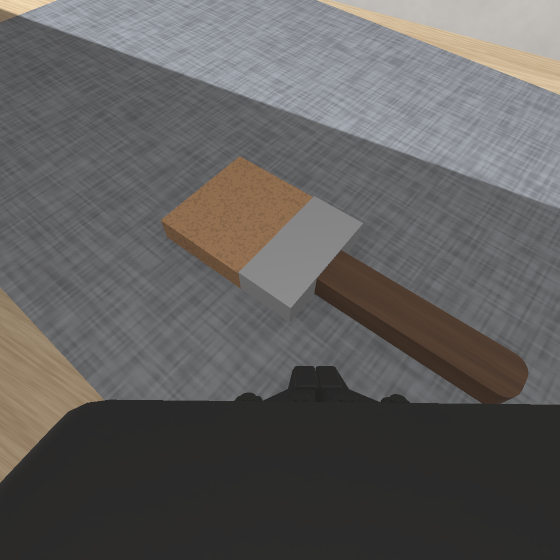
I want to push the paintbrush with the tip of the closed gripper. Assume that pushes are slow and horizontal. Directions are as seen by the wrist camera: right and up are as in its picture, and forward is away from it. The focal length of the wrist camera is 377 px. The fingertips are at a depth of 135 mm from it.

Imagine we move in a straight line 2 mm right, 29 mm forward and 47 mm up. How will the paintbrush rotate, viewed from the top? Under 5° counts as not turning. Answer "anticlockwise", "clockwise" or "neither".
neither

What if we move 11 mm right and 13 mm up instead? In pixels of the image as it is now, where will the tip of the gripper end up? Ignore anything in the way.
(345, 347)

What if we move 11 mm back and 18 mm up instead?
(317, 338)
